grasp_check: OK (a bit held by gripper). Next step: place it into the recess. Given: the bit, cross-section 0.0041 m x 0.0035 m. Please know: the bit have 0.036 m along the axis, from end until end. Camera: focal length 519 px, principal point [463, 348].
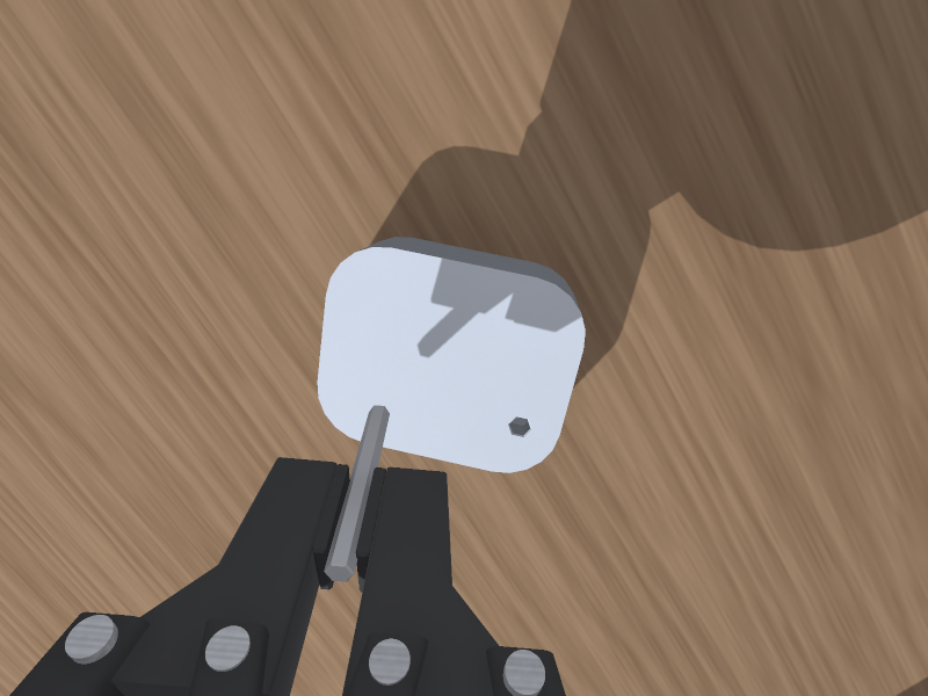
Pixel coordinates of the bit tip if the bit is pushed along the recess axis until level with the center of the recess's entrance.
[391, 392]

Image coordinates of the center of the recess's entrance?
[519, 426]

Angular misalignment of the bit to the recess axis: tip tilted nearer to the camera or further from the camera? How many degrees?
nearer, 9°

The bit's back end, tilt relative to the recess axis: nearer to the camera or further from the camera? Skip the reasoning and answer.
further

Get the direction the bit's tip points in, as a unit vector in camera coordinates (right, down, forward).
[0.01, -0.49, 0.87]

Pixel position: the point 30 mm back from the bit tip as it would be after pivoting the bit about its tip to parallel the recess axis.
[322, 504]

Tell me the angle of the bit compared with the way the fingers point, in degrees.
10°

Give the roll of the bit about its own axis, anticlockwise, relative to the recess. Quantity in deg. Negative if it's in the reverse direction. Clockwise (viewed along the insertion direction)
5

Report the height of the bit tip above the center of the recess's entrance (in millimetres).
9.9 mm

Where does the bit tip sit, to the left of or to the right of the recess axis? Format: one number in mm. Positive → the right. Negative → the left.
-28.0

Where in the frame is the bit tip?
[379, 412]

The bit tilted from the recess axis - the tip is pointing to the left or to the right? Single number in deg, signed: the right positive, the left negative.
-9

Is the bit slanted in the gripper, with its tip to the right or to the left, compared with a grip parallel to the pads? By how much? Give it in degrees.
left, 1°
